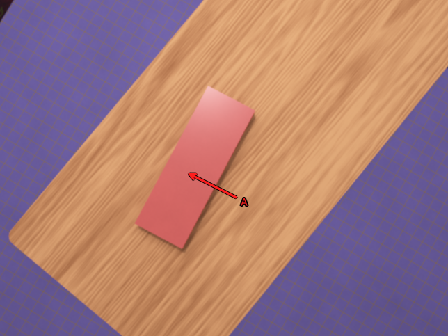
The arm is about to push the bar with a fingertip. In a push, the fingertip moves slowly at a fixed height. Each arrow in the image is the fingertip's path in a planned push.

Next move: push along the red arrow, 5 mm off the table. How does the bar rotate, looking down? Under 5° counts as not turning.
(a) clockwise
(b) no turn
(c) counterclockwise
a
